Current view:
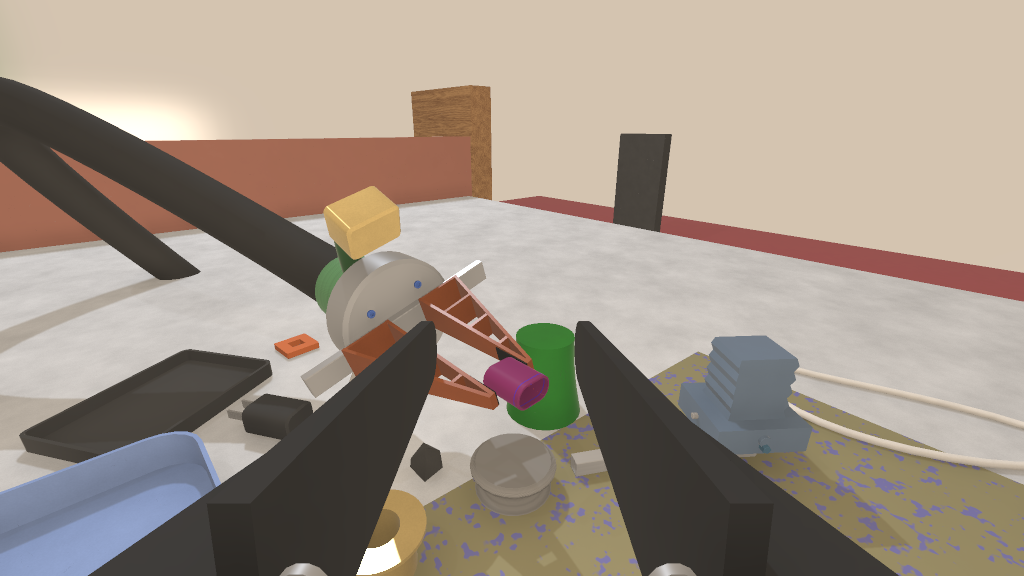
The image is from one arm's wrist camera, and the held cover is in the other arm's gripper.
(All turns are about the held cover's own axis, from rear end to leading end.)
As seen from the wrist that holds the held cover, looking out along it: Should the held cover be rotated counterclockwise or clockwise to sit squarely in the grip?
clockwise

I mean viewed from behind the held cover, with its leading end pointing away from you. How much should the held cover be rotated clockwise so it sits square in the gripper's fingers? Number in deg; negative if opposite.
+17.3

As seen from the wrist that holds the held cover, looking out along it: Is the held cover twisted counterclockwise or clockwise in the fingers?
counterclockwise

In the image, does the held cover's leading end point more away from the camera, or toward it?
toward
